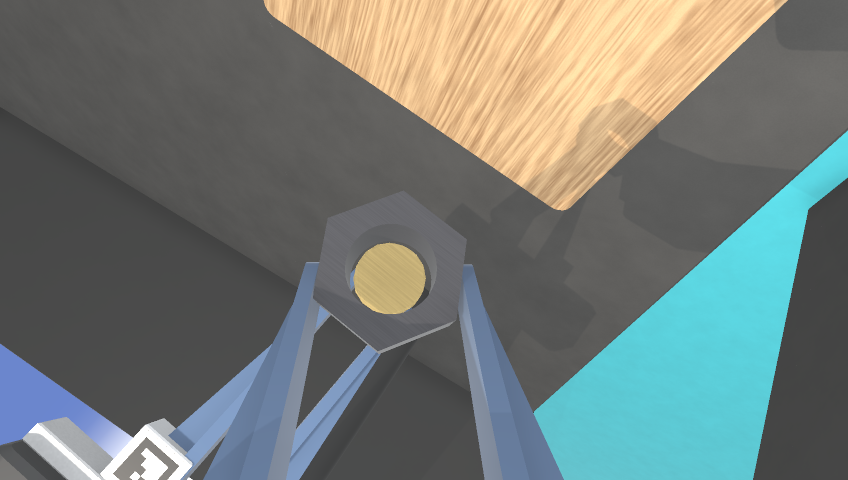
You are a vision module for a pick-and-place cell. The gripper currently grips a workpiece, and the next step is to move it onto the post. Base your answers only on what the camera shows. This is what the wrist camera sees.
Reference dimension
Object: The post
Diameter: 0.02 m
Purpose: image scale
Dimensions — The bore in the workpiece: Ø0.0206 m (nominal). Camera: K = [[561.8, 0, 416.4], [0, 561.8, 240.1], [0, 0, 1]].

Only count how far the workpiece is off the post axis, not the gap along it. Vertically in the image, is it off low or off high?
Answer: Low

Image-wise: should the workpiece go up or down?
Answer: Up

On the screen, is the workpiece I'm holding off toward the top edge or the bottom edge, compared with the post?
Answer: bottom

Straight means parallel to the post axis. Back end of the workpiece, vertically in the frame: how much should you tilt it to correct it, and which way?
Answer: 6°, down

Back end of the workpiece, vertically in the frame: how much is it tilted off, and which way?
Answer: 6°, up

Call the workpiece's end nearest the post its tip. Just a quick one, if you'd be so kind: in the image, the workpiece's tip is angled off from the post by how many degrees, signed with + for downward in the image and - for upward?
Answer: +6°
